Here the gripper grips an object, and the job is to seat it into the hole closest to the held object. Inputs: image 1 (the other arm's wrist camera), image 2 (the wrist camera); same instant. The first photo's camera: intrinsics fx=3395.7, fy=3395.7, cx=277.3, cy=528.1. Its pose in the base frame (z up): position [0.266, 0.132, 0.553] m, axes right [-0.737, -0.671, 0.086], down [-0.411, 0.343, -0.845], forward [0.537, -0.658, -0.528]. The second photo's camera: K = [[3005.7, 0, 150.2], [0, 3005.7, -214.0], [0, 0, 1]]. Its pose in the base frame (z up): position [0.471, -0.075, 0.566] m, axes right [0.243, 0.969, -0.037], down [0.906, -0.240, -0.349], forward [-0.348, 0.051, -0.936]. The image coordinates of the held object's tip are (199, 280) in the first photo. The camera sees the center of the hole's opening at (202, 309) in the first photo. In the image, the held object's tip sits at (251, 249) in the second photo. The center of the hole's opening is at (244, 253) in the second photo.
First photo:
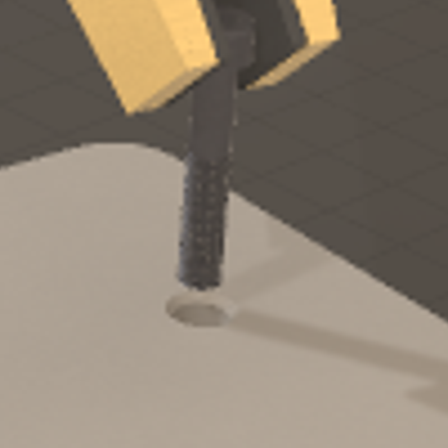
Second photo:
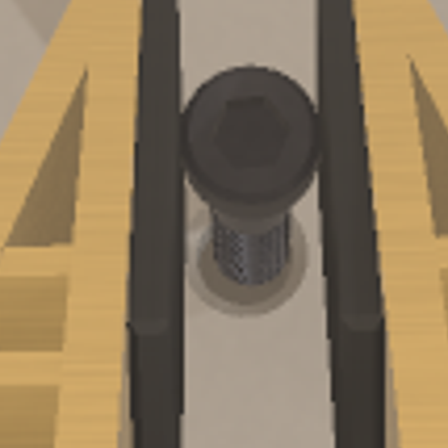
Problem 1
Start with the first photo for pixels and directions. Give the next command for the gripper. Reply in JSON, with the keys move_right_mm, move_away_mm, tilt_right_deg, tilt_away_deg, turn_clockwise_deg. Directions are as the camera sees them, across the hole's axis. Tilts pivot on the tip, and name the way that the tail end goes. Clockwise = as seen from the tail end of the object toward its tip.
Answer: {"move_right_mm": 0.5, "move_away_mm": -0.1, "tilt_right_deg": 0, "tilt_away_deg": 0, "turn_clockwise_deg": 0}
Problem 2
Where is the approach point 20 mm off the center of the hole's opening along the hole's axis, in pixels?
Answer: (219, 103)
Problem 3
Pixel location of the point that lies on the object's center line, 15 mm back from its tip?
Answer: (211, 126)
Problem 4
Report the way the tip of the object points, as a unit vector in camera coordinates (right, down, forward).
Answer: [-0.08, 0.84, 0.53]
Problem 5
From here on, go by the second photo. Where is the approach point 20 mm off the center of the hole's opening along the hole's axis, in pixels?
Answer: (241, 165)
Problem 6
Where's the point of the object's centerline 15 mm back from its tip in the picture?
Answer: (250, 183)
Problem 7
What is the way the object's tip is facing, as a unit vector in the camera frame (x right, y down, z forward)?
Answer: [0.03, 0.35, 0.94]
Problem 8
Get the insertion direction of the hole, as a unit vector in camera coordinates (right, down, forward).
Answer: [0.04, 0.35, 0.94]
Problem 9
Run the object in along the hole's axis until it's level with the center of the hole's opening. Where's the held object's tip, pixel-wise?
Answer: (251, 260)
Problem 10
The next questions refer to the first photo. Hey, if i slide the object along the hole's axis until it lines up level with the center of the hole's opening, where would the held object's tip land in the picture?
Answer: (197, 308)
